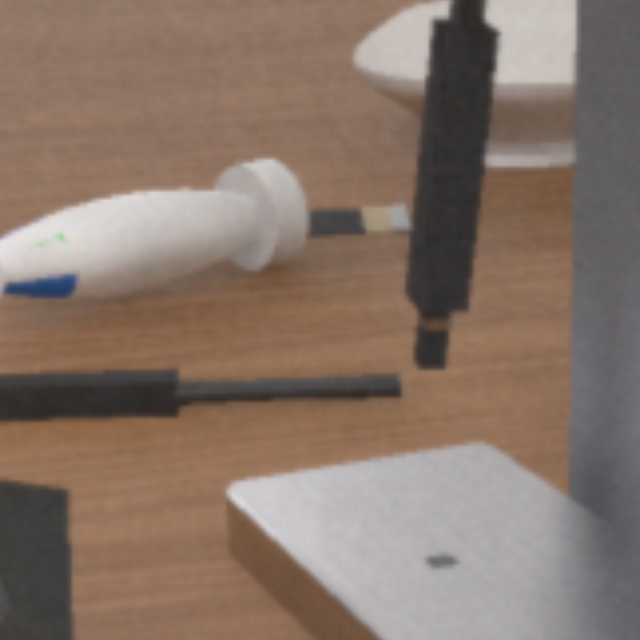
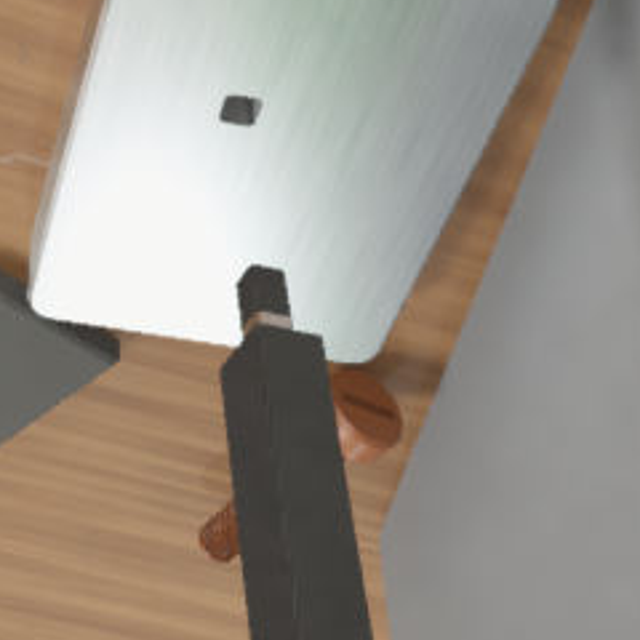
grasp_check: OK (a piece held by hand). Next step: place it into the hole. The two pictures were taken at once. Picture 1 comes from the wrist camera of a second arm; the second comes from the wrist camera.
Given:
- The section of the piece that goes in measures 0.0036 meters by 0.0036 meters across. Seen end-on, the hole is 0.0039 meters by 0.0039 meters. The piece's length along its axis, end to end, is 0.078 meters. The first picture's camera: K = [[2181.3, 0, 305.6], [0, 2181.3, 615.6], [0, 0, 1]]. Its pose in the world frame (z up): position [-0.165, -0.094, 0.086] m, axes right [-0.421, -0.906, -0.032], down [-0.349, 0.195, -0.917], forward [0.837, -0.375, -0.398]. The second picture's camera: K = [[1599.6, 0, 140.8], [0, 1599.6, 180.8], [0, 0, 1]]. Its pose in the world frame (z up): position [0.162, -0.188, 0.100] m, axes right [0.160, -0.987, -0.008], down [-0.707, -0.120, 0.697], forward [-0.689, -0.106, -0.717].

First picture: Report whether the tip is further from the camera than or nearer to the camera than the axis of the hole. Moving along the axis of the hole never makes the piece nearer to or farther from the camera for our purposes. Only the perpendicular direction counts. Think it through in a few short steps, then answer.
The first picture: tip at (429, 364), hole at (441, 561)
The second picture: tip at (259, 277), hole at (240, 110)
Let g be the gap along the axis, d the offset away from the first picture's camera, and s the offset to the right in the first picture
s ≈ -1.3 mm
In the first picture it looks 24.1 mm out along the axis: 0.93 g + 0.38 d = 24.1
In the second picture it looks 14.4 mm out along the axis: 0.67 g - 0.56 d + 0.5 s = 14.4
Solving: g = 24.8 mm, d = 2.8 mm
Answer: further
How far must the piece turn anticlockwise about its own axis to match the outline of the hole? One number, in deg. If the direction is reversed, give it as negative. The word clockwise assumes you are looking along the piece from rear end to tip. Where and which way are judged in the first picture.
10
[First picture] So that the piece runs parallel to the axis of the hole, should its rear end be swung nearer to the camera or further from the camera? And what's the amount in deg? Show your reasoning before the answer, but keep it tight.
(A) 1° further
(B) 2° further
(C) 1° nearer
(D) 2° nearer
If it were straight, the piece would be seen about 73° from end-on
It's seen about 71° from end-on
Its rear end leans 73 - 71 = 2° nearer to the camera, so its tip points further from the camera
Answer: B
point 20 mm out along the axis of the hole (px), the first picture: (440, 409)
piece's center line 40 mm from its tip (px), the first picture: (465, 33)
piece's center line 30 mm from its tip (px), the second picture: (305, 603)
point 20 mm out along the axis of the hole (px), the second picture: (248, 259)
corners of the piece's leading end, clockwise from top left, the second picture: (249, 261), (287, 269), (269, 293), (232, 286)
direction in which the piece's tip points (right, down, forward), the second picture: [-0.06, -0.76, 0.65]
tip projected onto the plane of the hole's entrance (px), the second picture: (248, 87)
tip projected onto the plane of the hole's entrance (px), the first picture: (431, 553)
